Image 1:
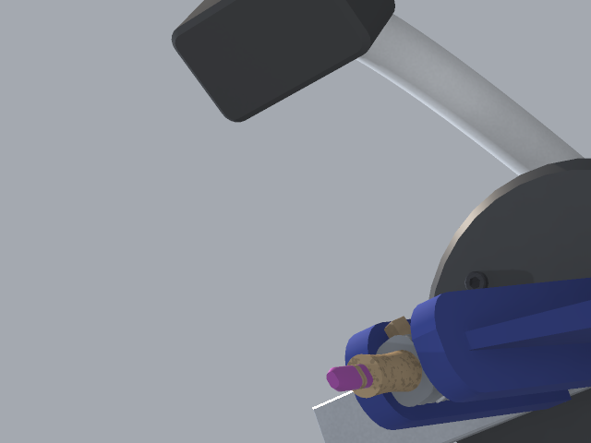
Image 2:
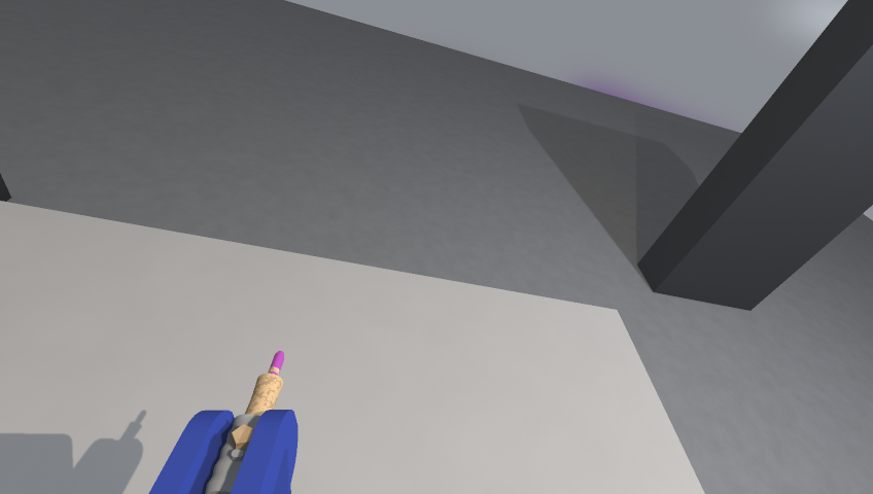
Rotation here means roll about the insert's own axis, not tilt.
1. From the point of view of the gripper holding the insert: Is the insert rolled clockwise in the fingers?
Yes

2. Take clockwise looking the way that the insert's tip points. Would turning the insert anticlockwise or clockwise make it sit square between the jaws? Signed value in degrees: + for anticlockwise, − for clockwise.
13
